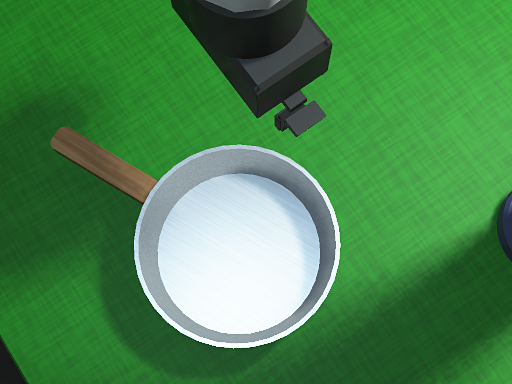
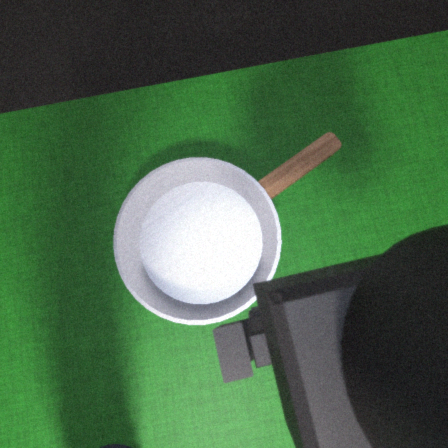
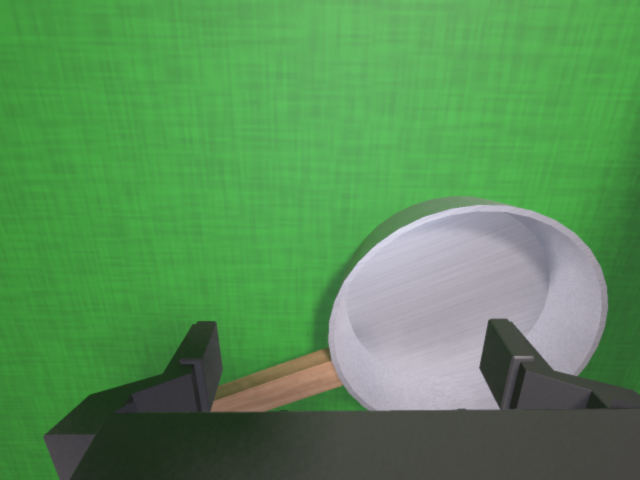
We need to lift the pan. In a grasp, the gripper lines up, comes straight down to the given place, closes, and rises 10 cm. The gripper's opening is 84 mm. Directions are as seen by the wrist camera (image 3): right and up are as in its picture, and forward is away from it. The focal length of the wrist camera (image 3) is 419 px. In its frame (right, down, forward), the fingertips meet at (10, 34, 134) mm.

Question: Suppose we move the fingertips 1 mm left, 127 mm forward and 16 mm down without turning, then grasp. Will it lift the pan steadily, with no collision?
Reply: No.

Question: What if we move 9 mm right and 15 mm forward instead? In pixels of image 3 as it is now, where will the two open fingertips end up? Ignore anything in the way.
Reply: (255, 335) and (491, 333)

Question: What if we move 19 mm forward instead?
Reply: (232, 332) and (462, 331)
